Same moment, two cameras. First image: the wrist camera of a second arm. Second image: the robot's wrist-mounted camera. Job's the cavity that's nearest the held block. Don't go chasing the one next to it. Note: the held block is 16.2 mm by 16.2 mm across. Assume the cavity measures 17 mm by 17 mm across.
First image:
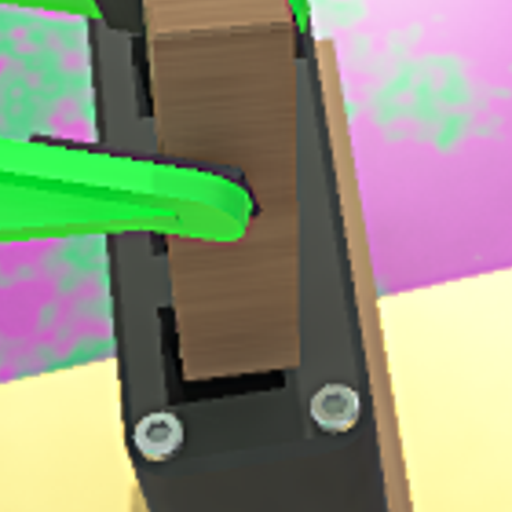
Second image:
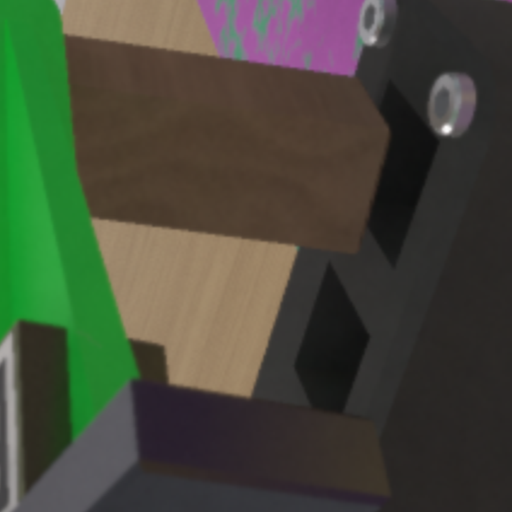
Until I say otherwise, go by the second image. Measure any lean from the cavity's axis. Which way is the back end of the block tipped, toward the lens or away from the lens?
Away from the lens
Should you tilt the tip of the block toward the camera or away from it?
away
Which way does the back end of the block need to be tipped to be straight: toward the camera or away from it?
The back end needs to be tipped toward the camera.
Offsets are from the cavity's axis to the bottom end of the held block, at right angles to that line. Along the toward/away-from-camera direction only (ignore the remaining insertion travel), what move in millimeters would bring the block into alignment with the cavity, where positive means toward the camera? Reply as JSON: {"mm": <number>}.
{"mm": 3}
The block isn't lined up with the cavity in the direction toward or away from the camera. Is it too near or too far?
Too far
